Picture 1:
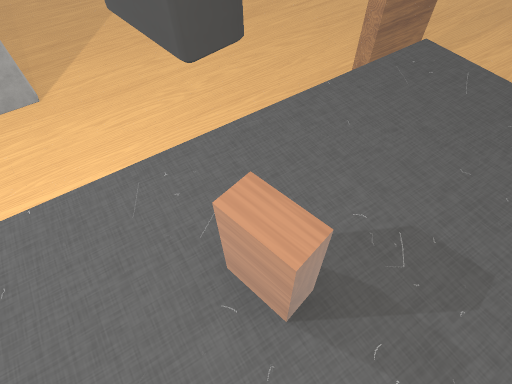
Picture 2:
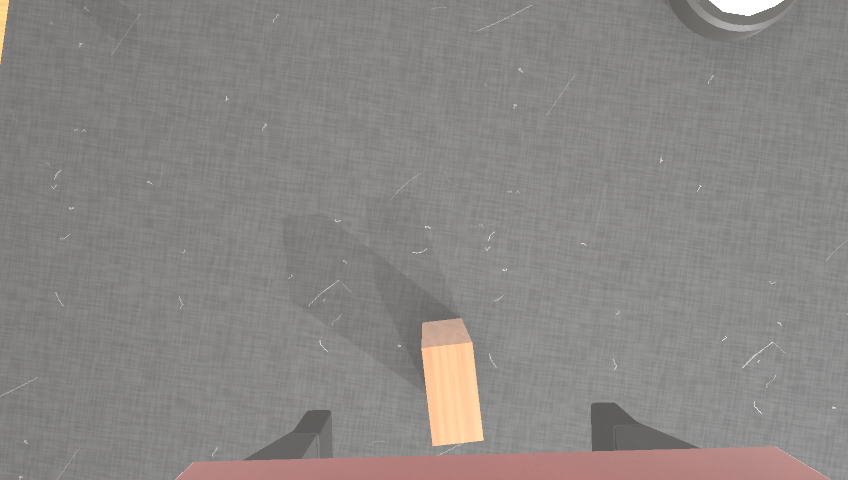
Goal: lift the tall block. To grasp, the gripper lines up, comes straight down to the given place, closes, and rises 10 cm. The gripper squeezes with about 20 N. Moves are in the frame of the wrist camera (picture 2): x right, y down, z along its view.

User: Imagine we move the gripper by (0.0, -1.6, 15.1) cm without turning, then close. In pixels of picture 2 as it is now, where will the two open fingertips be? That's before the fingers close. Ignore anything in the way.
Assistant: (377, 314) and (508, 310)

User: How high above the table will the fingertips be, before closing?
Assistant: 4.8 cm

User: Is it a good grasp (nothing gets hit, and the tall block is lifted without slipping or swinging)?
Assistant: No

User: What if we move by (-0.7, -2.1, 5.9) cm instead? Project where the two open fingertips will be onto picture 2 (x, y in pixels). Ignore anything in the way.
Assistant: (340, 336) and (528, 331)

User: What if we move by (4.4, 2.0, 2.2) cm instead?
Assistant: (463, 468) and (690, 462)

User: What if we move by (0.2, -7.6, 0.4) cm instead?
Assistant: (340, 201) and (592, 194)

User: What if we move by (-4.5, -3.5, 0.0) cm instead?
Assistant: (194, 327) and (452, 320)
